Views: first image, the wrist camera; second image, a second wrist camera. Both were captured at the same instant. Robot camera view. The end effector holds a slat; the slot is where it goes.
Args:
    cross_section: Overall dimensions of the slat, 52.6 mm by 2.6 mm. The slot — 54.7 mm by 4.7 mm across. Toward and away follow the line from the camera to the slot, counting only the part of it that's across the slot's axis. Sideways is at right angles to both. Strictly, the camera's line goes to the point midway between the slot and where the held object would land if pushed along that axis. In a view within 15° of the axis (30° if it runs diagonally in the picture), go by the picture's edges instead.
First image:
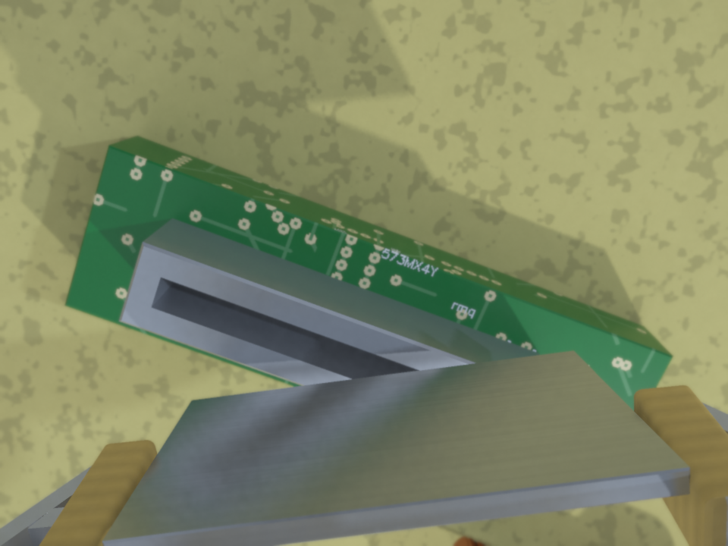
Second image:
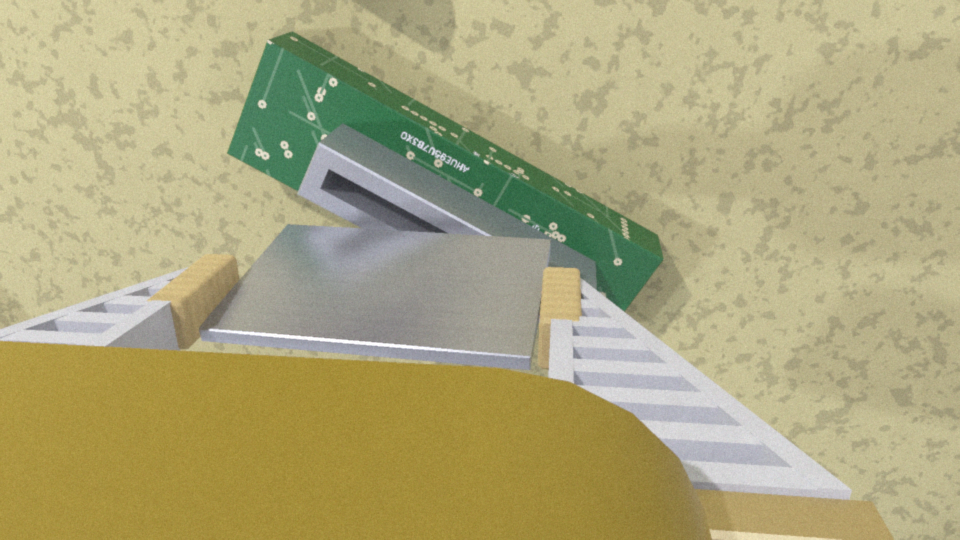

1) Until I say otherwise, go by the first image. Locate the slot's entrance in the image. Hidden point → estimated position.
(341, 359)
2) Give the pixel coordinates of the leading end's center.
(382, 383)
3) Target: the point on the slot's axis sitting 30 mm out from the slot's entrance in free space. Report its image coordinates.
(327, 476)
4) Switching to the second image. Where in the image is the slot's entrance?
(446, 244)
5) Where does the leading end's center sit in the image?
(415, 236)
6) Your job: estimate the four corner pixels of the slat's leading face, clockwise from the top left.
(287, 223), (550, 239), (550, 251), (290, 235)
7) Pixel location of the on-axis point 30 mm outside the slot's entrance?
(414, 318)
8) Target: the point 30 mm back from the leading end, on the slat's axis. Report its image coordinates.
(369, 326)
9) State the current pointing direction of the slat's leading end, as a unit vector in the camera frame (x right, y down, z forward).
[0.17, -0.52, 0.84]
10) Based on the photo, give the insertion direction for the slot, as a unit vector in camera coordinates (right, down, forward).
[0.13, -0.43, 0.89]
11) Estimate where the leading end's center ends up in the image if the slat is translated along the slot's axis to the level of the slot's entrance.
(419, 230)
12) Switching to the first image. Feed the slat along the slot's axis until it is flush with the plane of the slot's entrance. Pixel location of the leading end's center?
(382, 373)
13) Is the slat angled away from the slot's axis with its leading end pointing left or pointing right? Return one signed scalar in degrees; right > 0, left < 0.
-1
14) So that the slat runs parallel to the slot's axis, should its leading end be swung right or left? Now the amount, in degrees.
right, 1 degree
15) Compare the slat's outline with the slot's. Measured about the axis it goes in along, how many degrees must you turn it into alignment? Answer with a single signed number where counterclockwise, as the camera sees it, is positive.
-28 degrees
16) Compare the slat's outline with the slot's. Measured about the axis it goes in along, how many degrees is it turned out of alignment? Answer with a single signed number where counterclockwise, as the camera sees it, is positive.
+28 degrees
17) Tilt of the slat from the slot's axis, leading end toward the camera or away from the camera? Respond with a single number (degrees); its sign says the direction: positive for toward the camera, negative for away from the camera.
-6
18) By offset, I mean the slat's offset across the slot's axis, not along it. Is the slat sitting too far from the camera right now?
Yes
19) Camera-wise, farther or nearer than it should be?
Farther
